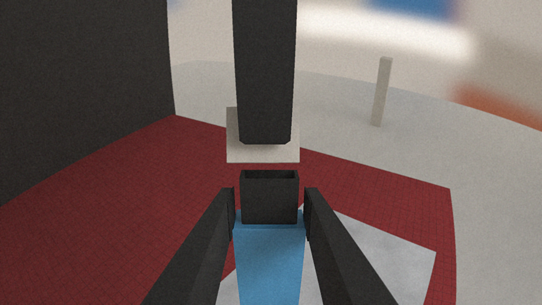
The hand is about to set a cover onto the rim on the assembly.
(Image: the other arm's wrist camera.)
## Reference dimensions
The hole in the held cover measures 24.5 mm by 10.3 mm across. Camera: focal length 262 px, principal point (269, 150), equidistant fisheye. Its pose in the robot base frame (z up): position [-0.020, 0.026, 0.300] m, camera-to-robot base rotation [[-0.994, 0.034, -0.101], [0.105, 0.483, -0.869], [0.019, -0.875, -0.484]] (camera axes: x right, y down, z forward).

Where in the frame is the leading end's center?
(263, 161)
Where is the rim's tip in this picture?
(269, 174)
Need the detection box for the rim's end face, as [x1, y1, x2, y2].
[239, 169, 299, 178]
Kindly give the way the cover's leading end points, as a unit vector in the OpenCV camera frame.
[0.01, 1.00, 0.08]
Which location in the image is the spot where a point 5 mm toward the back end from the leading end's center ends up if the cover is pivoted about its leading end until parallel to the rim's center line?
(263, 149)
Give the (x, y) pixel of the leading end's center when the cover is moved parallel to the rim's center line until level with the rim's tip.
(263, 174)
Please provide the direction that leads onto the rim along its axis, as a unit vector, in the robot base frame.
[0.00, 0.18, -0.98]
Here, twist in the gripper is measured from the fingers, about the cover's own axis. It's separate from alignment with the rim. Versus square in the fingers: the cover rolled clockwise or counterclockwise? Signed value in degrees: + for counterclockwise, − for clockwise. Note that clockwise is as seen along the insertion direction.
0.0
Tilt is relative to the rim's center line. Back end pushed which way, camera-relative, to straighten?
Toward the camera.
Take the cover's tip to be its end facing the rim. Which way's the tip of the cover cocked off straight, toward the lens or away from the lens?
Toward
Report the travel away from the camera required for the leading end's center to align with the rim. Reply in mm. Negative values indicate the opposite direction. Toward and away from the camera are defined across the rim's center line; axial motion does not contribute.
-0.1
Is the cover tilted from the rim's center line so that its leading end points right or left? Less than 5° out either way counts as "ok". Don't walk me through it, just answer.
ok
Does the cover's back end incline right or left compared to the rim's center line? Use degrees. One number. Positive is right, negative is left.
-0.1
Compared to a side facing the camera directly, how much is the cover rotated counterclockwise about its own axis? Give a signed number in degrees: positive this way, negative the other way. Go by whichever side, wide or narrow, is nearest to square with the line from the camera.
-1.3
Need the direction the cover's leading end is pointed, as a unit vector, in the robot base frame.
[0.02, 0.42, -0.91]
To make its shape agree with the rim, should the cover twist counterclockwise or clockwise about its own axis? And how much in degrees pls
0.0°
